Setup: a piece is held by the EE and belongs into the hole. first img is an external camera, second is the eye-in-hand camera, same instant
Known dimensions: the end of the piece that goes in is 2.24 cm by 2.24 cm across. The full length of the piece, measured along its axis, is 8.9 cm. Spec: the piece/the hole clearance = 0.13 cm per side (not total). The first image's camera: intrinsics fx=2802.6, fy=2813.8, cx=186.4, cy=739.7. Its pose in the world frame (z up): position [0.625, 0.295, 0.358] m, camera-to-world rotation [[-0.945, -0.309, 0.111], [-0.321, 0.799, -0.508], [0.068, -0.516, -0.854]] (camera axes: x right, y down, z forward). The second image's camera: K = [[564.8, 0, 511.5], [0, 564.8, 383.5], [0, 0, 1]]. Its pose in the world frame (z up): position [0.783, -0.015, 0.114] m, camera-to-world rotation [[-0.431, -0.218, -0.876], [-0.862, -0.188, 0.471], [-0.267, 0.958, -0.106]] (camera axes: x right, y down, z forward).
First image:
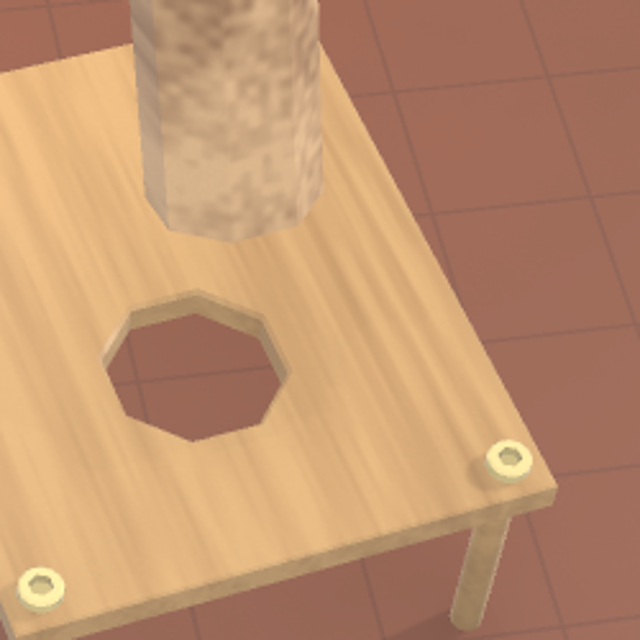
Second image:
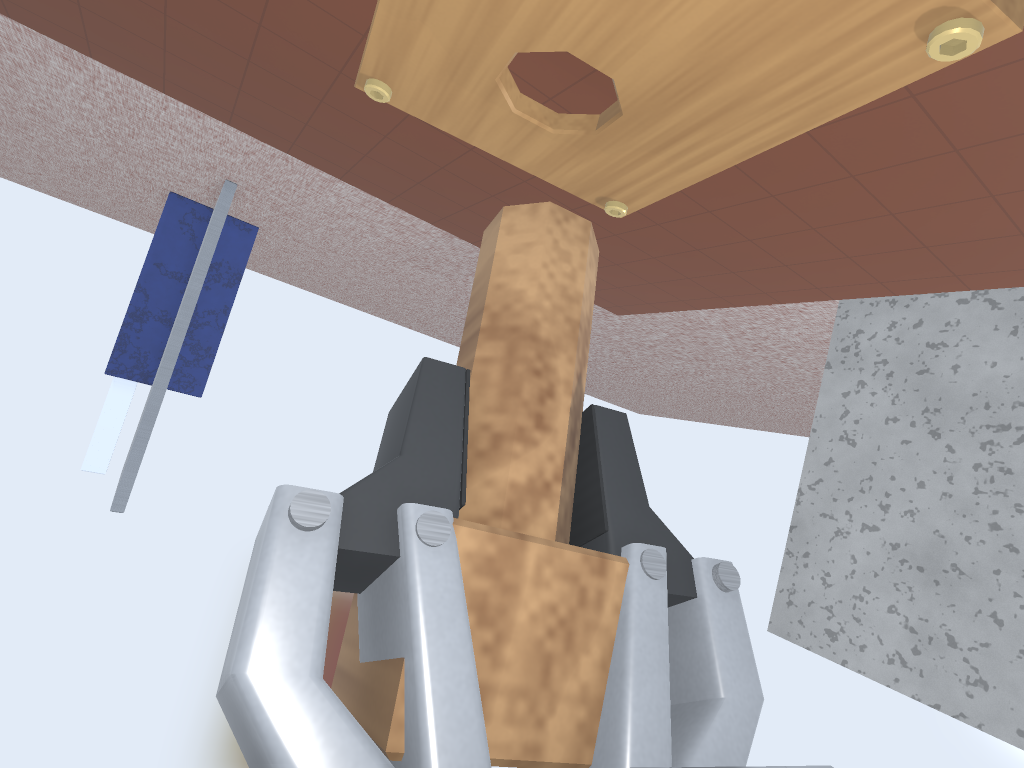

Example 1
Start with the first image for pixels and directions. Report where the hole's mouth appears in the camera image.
x=195, y=364
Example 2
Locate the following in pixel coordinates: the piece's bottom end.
x=234, y=194
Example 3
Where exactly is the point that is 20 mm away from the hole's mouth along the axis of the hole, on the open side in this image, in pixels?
x=205, y=273
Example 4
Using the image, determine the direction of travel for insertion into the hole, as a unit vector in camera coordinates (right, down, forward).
[-0.07, 0.52, 0.85]
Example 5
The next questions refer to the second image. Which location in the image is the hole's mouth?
x=559, y=97
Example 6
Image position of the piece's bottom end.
x=541, y=241
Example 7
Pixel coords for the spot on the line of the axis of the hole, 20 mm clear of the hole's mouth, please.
x=534, y=183
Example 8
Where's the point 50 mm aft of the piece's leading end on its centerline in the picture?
x=505, y=476
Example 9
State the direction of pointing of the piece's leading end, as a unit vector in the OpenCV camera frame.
[0.15, -0.91, 0.39]
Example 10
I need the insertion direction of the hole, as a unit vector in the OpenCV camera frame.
[0.27, -0.96, 0.11]
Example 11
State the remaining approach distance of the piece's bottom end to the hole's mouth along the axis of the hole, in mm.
32.1 mm
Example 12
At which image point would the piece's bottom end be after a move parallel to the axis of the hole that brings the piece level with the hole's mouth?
x=581, y=101
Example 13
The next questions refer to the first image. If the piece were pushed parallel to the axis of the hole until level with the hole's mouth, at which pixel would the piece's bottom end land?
x=215, y=345
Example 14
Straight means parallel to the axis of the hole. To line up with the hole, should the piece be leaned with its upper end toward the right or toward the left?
Its upper end should be leaned toward the right.
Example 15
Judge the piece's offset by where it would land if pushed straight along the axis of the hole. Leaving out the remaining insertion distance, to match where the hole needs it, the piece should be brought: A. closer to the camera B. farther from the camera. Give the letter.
A
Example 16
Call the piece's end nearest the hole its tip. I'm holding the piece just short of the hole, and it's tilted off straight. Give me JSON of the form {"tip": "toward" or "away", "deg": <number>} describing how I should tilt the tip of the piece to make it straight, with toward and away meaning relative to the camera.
{"tip": "away", "deg": 16}
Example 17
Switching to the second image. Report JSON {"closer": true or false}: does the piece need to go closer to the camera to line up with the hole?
{"closer": false}
